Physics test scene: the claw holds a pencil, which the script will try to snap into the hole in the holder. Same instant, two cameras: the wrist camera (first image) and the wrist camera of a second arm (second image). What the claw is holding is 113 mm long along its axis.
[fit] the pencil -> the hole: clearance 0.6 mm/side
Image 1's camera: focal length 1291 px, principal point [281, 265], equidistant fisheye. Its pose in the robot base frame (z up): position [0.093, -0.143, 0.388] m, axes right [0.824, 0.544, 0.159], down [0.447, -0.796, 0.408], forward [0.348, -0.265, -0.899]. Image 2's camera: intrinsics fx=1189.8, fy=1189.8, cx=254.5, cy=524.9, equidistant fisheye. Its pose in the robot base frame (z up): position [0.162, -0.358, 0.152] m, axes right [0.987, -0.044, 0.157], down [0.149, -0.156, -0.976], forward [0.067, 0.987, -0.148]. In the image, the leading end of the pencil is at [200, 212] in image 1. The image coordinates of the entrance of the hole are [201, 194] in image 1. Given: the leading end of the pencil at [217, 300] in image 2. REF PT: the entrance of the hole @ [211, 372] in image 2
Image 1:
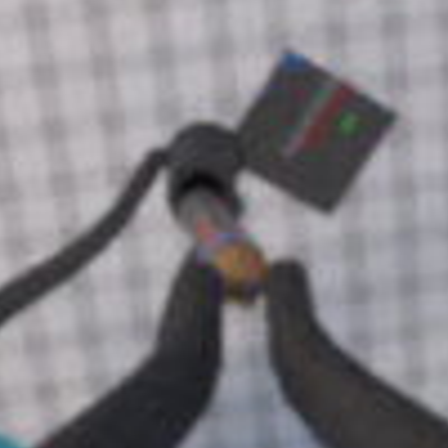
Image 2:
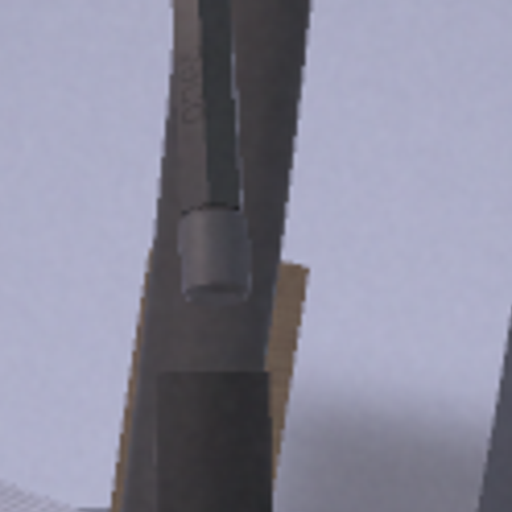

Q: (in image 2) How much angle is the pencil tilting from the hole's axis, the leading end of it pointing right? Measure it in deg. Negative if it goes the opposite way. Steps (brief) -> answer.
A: Leading end at [217, 300]
30 mm back along its center line: [206, 81]
If it were straight, that would be at [214, 66]
The difference has a component of 9.0 px left
At about 7.82 px/mm, that's 9.0 / 7.82 = 1.2 mm
Its back end leans asin(1.2 / 30) = 2° that way, so its leading end points right
Answer: 2
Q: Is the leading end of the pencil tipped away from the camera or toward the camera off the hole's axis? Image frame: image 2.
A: toward
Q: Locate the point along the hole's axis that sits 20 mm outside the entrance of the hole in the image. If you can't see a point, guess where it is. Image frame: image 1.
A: [199, 220]
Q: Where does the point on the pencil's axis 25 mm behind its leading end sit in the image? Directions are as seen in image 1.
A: [207, 224]
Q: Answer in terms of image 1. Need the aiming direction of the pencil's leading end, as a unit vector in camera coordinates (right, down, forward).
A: [-0.11, -0.12, 0.99]
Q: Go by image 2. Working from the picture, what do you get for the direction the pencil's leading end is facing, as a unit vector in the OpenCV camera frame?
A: [0.06, 1.00, -0.07]
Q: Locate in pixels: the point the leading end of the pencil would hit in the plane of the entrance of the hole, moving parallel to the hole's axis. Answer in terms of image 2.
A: [218, 371]
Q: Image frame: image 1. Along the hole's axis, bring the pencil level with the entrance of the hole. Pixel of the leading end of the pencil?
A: [201, 201]
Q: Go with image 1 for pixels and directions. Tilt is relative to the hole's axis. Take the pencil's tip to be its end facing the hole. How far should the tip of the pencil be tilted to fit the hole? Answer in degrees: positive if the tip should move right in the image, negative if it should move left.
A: +4°
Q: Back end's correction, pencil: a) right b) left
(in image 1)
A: b
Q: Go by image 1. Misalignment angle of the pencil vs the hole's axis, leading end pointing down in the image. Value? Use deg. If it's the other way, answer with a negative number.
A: 10
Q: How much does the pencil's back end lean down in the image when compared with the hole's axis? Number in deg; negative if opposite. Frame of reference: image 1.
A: -10
